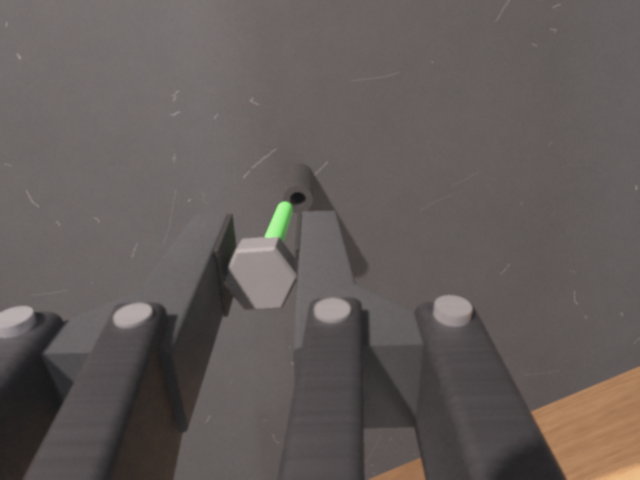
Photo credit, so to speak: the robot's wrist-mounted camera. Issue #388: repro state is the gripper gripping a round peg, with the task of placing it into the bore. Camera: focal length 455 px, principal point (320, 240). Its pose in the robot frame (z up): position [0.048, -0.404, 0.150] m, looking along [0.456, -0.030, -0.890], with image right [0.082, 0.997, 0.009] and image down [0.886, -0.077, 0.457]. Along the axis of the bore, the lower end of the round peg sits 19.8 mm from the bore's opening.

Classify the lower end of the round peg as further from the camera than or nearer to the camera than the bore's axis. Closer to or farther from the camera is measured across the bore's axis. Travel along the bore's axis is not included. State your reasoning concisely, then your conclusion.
Tip at (285, 209), bore at (297, 199)
Gap along the axis ≈ 19.8 mm
Pushed straight in, it lands at (288, 185)
Its miss has a component of 13.3 px nearer to the camera
Scale that way ≈ 2.88 px/mm
Offset = 13.3 / 2.88 = 4.6 mm
So: Nearer

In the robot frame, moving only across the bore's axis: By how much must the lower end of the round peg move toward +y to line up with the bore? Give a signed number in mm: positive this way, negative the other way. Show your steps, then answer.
Move to the right ≈ 3.5 mm, along [0.22, 0.98, 0.00]
Move further from the camera ≈ 4.6 mm, along [0.98, -0.22, 0.00]
y: 3.5 × 0.98 + 4.6 × -0.22 = 2.4 mm
So: 2.4

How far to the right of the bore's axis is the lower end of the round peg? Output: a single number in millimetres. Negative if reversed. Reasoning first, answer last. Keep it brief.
Tip at (285, 209), bore at (297, 199)
Gap along the axis ≈ 19.8 mm
Pushed straight in, it lands at (288, 185)
Its miss has a component of 10.8 px to the left
Scale that way ≈ 3.09 px/mm
Offset = 10.8 / 3.09 = 3.5 mm
So: -3.5

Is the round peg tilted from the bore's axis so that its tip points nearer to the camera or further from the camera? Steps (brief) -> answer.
If it were straight, the round peg would be seen about 24° from end-on
It's seen about 16° from end-on
Its tail end leans 24 - 16 = 8° nearer to the camera, so its tip points further from the camera
So: Further

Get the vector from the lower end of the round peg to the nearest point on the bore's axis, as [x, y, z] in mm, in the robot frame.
[5.3, 2.4, 0.0]

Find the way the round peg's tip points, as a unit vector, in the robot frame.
[0.15, 0.02, -0.99]

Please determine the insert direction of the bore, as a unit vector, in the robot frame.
[0.00, 0.00, -1.00]
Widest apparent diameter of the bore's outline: 17 px
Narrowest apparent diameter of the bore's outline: 15 px
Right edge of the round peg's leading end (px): (292, 210)
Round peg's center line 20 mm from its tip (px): (277, 230)
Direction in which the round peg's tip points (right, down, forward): [0.02, -0.32, 0.95]
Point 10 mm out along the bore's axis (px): (296, 211)
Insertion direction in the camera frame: [-0.01, -0.46, 0.89]
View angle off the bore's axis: 22°
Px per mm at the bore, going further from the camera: 2.8
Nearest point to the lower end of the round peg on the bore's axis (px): (295, 225)
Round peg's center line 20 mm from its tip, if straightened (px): (280, 242)
